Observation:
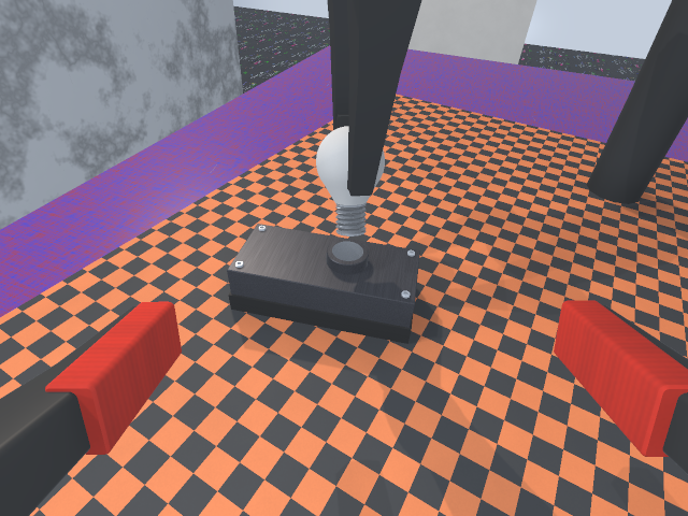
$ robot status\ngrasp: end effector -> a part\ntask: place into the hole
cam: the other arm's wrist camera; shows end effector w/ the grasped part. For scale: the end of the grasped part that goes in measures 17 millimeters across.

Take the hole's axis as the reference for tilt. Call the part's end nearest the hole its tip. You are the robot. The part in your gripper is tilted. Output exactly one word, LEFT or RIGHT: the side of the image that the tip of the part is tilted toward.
RIGHT
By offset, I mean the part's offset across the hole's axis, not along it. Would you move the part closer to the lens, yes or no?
No
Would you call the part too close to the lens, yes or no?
Yes
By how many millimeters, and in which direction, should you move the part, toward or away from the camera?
4 mm away from the camera
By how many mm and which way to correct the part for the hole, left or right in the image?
1 mm left
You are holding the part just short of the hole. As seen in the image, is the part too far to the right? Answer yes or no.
Yes
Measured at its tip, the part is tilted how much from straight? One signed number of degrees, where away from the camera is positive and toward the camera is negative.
-21°
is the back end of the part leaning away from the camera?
yes
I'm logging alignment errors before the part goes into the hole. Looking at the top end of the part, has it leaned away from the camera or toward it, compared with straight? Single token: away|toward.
away
